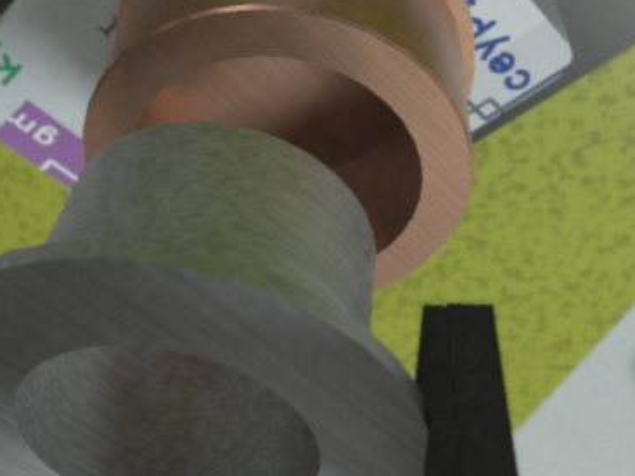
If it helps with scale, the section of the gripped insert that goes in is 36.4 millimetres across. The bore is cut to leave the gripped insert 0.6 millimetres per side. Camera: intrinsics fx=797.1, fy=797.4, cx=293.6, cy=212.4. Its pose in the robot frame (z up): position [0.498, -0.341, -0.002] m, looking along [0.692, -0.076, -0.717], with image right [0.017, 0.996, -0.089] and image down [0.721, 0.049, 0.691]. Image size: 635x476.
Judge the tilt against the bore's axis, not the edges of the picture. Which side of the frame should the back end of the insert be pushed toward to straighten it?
Right

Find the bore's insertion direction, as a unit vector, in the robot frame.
[0.00, 0.00, -1.00]

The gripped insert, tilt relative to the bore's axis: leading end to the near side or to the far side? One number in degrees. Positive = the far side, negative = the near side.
2

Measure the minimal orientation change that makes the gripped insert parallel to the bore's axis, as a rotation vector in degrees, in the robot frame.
[-2, 2, 0]

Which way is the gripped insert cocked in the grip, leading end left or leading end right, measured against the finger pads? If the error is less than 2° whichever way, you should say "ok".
right

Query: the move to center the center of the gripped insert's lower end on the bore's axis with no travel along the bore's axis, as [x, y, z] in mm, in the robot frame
[0.1, 5.1, 0.0]
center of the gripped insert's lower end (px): (221, 248)
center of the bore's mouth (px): (275, 181)
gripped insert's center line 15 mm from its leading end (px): (193, 348)
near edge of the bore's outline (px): (300, 60)
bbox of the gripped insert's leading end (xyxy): [69, 121, 375, 346]
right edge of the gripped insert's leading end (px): (371, 280)
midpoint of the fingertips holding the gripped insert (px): (184, 356)

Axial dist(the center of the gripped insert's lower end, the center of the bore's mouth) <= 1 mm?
no
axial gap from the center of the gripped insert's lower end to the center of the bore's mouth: 12 mm
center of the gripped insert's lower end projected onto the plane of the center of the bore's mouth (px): (235, 178)
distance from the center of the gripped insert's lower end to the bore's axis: 5 mm
